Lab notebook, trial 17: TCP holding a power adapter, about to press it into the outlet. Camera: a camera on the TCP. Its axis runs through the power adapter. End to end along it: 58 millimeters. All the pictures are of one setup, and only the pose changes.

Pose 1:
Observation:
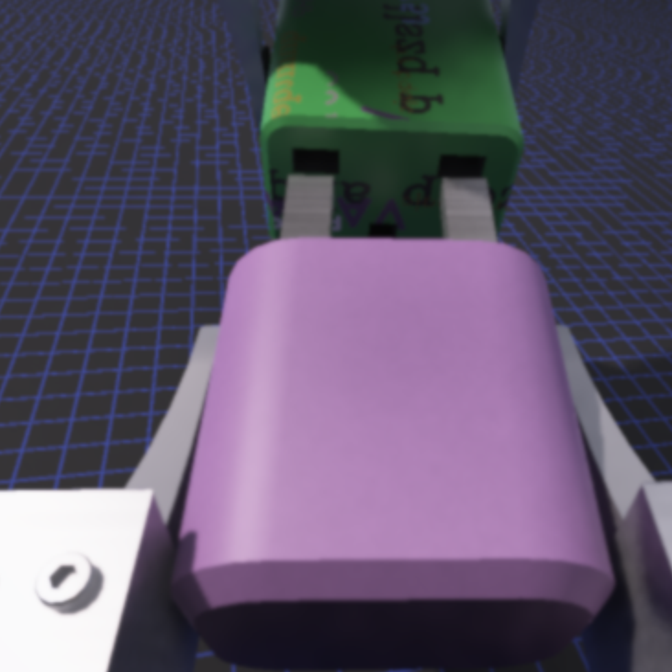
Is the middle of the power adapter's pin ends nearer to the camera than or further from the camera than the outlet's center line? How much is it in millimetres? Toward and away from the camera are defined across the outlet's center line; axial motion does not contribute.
0 mm

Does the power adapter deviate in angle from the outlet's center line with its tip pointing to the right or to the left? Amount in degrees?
1° right

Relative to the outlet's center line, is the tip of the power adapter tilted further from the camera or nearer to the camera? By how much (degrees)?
2° further
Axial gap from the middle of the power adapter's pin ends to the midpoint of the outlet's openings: 6 mm

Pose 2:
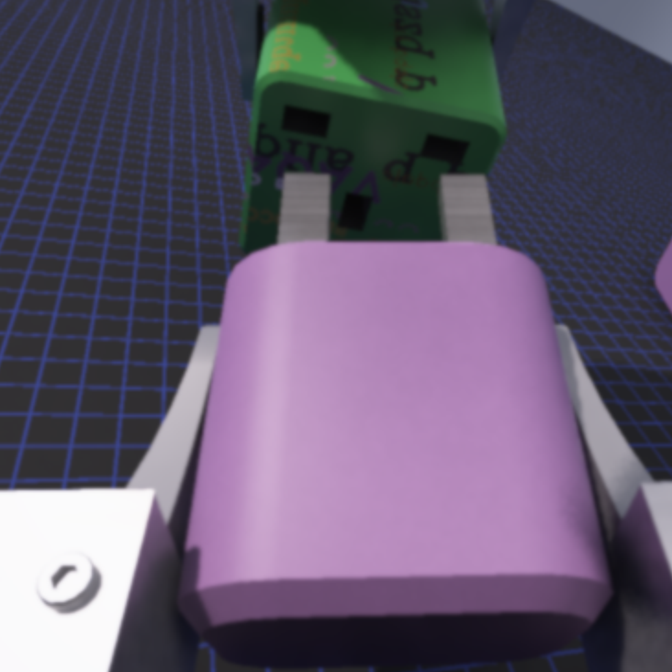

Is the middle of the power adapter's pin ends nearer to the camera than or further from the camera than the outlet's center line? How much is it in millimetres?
0 mm

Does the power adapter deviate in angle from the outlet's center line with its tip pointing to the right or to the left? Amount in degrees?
1° left

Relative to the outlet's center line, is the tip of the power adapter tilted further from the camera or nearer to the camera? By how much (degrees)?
0°
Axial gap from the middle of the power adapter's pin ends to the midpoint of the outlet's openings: 11 mm

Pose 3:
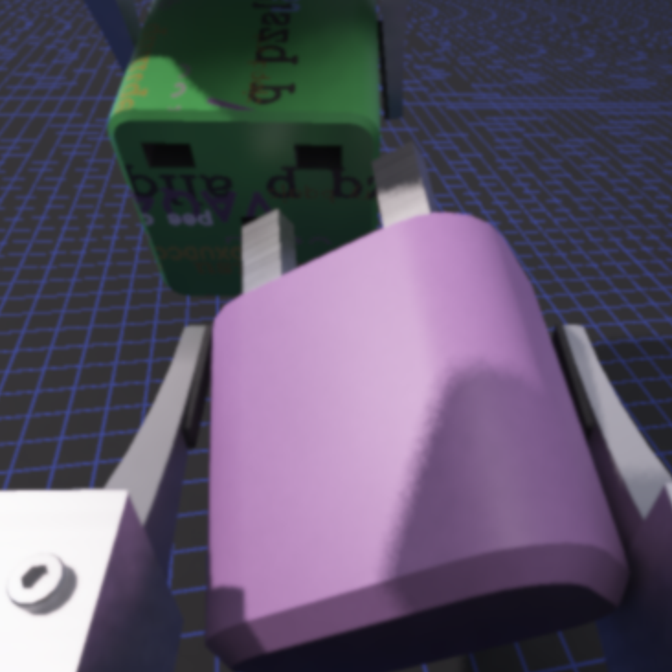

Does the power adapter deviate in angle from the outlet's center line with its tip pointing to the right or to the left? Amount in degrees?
6° left
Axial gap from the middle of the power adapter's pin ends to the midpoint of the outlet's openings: 6 mm

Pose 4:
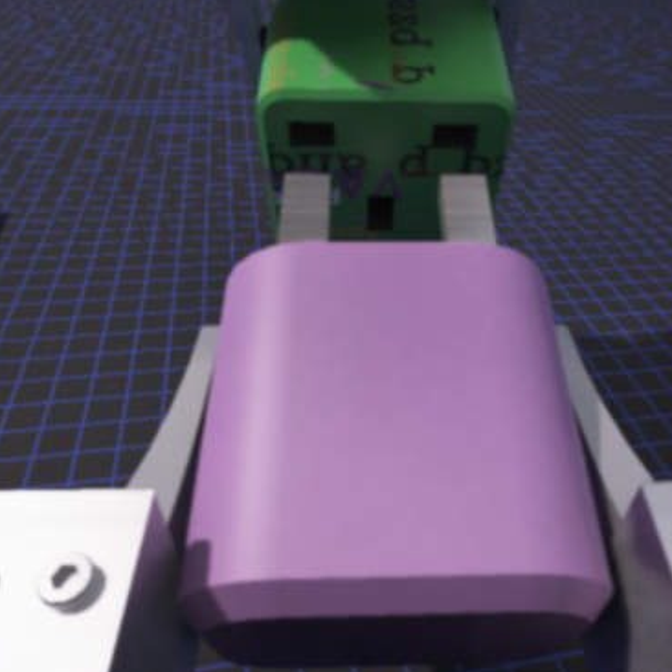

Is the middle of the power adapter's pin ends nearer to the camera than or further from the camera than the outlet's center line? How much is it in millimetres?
0 mm

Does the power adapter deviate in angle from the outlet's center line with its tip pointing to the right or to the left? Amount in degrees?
0°

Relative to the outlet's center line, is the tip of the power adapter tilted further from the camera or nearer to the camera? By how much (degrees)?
0°
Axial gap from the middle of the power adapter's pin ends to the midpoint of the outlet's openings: 11 mm

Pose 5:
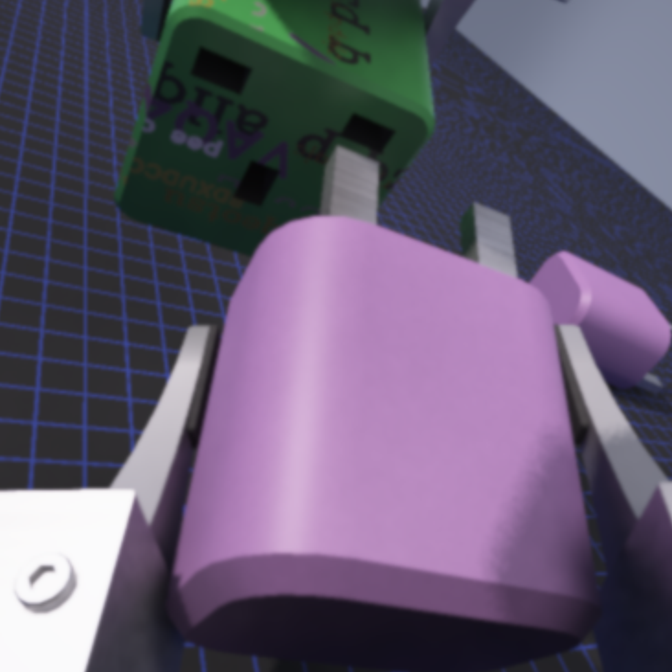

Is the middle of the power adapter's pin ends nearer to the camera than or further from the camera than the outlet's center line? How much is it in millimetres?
8 mm further

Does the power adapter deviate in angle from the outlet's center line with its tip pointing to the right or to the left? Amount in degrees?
3° right

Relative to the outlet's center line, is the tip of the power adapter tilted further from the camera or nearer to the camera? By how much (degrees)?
1° further
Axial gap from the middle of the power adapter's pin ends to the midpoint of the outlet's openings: 7 mm

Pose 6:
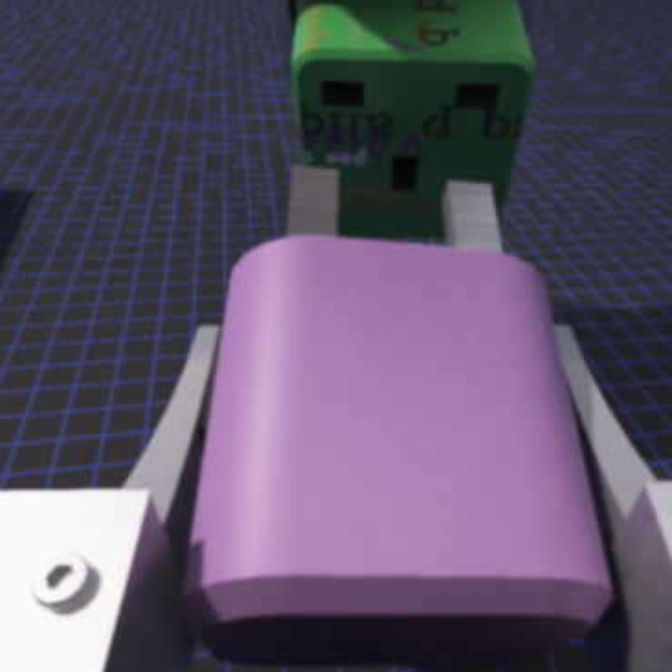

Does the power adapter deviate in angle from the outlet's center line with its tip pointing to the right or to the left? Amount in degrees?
0°

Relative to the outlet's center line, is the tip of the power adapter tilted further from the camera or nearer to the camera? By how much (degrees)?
0°
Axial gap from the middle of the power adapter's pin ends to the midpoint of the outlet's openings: 21 mm

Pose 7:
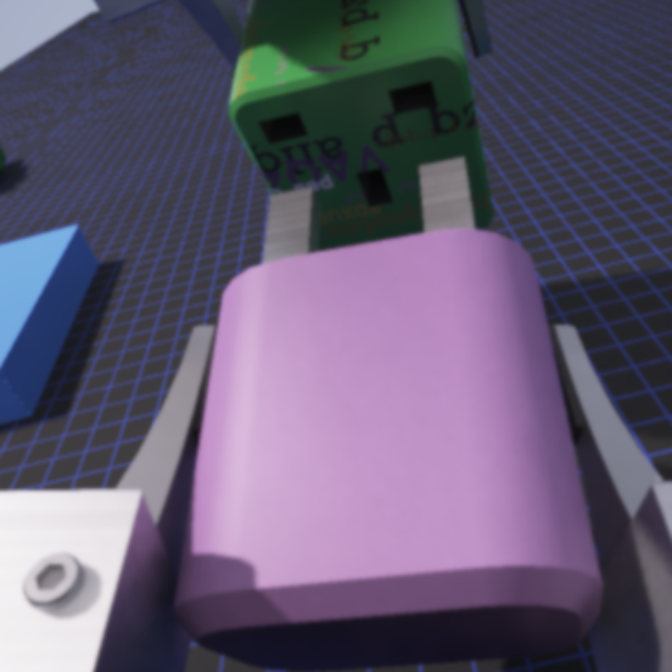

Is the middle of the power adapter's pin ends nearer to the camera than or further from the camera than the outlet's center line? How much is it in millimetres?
1 mm nearer

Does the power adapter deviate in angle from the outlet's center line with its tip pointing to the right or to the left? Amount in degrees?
0°

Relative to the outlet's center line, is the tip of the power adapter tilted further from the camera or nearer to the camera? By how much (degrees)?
0°
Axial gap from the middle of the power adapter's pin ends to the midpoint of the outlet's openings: 18 mm

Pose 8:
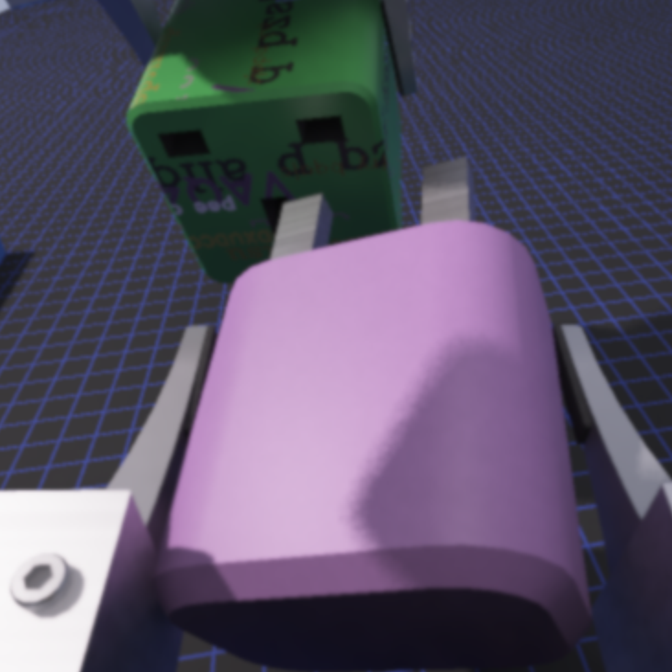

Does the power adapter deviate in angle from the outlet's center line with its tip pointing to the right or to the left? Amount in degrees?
3° right

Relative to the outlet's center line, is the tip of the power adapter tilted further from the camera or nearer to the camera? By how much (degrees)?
2° further
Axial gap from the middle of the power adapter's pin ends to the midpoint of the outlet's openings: 11 mm
